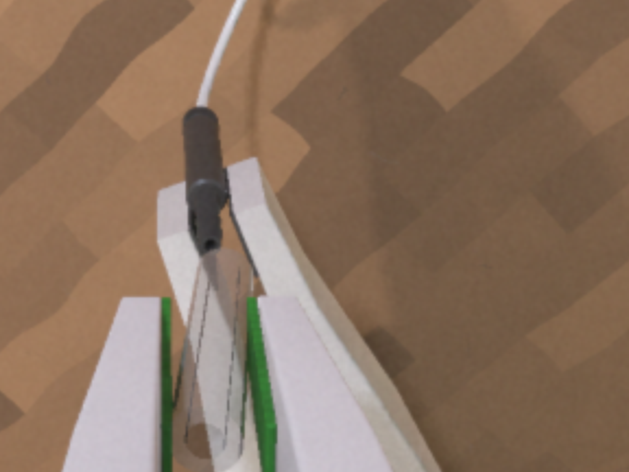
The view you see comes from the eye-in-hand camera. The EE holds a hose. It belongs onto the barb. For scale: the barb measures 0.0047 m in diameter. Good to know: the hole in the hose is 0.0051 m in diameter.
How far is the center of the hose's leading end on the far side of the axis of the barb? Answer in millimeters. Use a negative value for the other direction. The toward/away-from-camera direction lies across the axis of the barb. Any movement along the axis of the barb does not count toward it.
1.6
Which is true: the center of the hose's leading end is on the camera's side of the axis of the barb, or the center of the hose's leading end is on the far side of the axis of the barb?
Far side
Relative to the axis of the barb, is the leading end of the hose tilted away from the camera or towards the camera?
Away
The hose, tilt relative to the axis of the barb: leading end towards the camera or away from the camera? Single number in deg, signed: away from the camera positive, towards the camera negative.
3
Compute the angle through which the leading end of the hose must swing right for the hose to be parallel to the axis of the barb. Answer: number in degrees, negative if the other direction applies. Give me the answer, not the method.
-7
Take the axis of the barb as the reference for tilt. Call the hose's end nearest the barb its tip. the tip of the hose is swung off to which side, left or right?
right
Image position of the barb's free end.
(210, 245)
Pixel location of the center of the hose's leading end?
(224, 273)
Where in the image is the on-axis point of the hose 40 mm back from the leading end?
(205, 438)
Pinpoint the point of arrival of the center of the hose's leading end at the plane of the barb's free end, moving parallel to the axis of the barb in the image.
(222, 252)
